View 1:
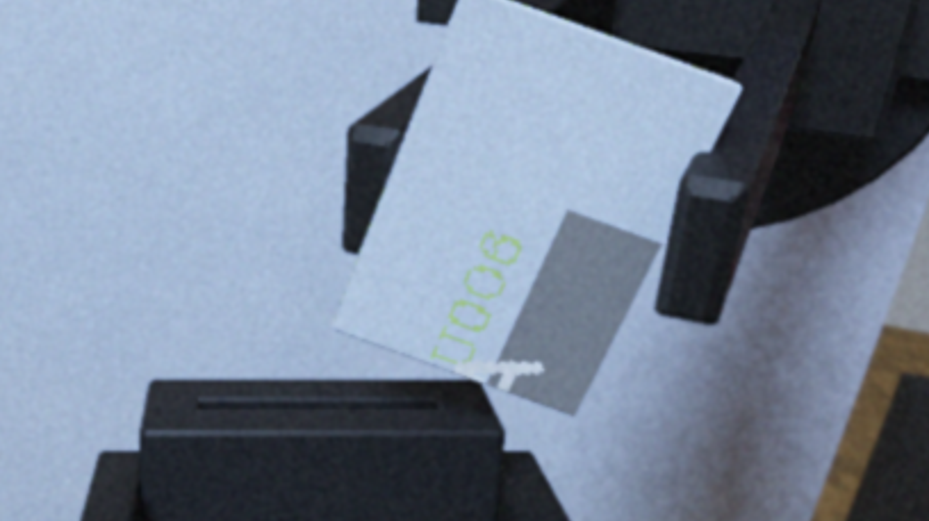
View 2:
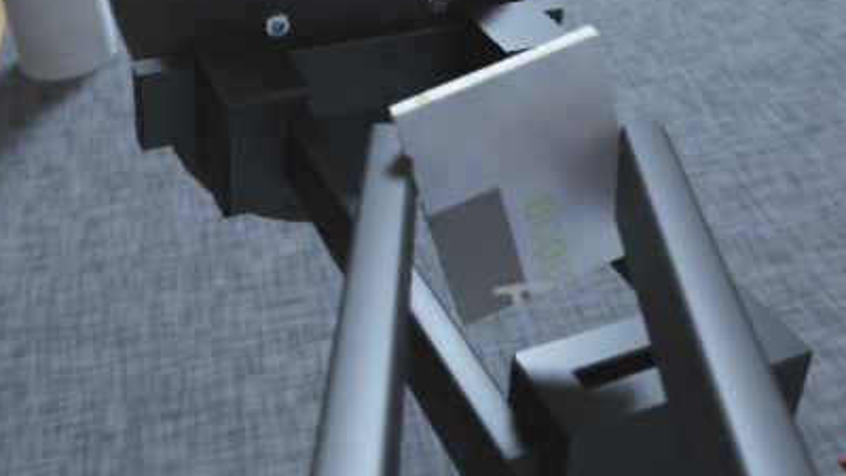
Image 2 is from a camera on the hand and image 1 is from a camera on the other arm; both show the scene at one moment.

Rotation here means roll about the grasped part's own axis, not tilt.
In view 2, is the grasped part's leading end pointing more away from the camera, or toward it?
Away
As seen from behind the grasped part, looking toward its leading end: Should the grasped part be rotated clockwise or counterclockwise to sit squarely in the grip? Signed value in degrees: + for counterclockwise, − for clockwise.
-20
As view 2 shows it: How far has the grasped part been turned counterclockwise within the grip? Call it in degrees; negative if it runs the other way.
20
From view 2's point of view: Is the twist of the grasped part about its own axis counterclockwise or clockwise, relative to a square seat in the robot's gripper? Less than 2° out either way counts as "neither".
Counterclockwise
